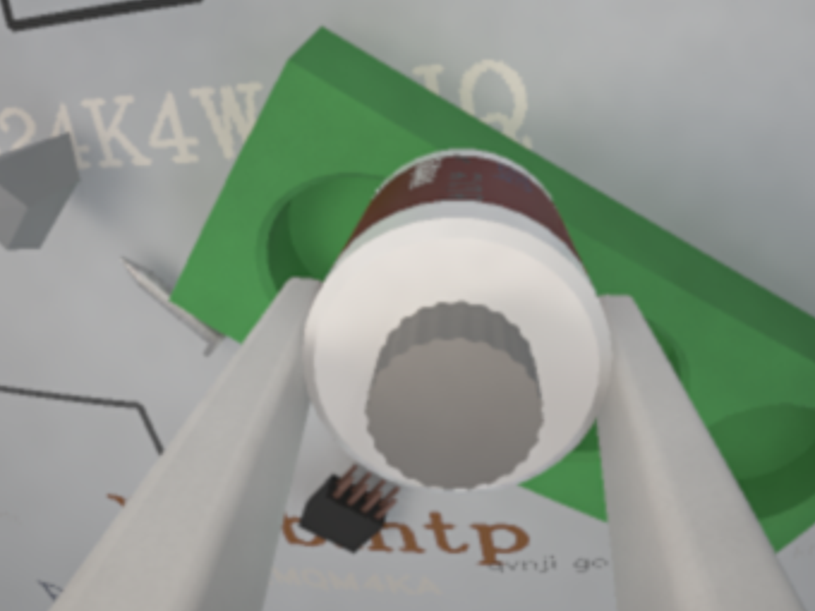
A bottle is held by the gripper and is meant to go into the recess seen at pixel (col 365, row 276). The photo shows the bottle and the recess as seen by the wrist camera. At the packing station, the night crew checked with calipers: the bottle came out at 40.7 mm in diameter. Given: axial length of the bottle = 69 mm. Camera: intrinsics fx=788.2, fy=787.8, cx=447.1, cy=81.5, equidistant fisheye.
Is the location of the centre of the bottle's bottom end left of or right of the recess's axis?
right
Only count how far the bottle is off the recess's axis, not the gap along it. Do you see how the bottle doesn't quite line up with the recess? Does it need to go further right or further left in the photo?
It needs to go further left.
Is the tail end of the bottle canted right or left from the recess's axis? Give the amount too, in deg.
right, 1 degree
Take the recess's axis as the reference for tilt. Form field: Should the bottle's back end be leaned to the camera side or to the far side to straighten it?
The back end should be leaned 17° to the far side.
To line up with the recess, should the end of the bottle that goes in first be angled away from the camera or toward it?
toward
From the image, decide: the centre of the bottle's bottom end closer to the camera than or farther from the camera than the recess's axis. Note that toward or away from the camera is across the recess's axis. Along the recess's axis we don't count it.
closer
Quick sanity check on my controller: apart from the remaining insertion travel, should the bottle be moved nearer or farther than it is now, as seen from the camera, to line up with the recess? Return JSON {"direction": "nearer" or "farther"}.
{"direction": "farther"}
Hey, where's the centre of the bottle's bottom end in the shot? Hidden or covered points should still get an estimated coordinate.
(461, 249)
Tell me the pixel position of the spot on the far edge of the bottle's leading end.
(435, 330)
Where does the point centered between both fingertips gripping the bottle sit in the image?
(459, 314)
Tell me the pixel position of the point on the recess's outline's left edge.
(265, 242)
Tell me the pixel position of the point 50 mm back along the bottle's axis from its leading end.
(457, 351)
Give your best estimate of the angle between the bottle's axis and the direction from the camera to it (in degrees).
16 degrees
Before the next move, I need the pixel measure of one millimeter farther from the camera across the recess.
3.6
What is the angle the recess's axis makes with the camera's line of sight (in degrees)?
37 degrees
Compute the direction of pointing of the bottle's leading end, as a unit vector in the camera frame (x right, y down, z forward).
[0.03, -0.07, 1.00]
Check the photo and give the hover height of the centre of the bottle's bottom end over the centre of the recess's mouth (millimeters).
9.2 mm
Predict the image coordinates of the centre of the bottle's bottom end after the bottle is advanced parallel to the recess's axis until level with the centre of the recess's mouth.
(466, 225)
